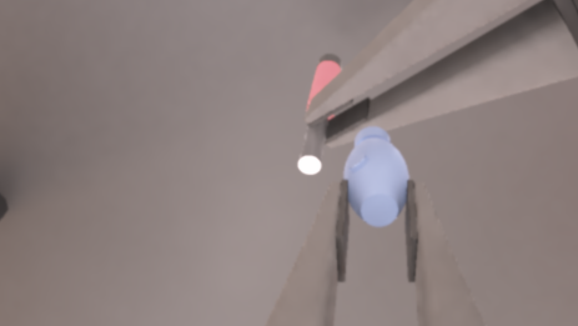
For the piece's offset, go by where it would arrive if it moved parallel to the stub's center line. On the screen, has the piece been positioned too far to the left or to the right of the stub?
It has been positioned too far to the right.
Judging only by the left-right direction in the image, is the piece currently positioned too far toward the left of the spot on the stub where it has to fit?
No
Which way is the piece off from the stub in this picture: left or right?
right
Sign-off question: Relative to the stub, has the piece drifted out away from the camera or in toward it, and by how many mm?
In toward the camera, 15.0 mm
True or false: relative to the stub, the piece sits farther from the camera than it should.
False
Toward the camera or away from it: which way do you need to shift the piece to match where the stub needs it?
Away
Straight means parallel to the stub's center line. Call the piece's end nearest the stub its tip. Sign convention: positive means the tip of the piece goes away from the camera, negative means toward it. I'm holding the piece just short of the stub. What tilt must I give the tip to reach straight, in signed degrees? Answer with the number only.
-13
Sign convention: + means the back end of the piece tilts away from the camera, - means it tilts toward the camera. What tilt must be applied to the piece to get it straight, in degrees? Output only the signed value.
+13
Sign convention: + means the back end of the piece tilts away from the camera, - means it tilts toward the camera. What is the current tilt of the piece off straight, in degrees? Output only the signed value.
-13
